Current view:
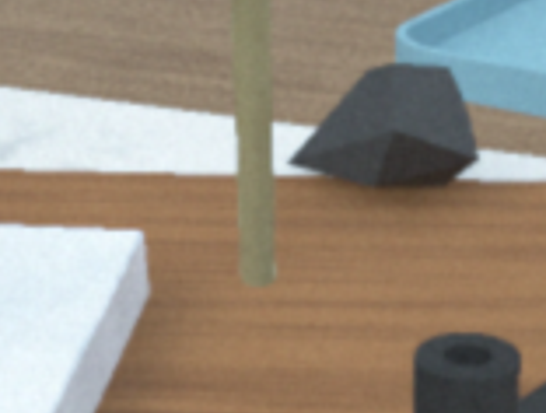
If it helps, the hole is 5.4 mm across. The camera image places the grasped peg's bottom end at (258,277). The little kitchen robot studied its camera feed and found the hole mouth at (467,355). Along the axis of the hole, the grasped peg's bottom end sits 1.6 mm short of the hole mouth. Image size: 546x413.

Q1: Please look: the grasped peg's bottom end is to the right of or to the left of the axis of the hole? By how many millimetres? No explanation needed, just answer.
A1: 23.5 mm left

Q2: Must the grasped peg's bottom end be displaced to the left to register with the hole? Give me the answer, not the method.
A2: No

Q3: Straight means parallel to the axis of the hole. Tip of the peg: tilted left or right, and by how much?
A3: Left by 2°

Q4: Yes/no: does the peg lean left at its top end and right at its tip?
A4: no

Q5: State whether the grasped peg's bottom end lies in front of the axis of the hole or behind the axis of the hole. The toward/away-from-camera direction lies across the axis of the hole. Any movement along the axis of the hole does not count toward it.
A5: Behind

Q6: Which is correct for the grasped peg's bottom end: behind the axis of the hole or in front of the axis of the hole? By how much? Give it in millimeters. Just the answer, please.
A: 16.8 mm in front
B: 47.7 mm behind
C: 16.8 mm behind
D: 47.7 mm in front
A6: C

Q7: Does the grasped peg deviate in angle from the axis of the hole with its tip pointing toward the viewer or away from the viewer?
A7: Away

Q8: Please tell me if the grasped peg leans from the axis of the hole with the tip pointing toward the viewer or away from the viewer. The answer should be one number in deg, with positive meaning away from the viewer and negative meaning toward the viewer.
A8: 10

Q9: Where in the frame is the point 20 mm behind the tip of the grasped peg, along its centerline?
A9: (253,113)

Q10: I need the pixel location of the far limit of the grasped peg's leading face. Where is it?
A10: (259,267)

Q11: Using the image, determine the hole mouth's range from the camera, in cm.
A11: 17.9 cm

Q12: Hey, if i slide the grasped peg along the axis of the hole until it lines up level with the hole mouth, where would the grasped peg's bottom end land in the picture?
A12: (258,290)

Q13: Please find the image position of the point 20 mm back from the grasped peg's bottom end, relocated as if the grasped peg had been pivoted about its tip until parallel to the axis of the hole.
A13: (249,99)
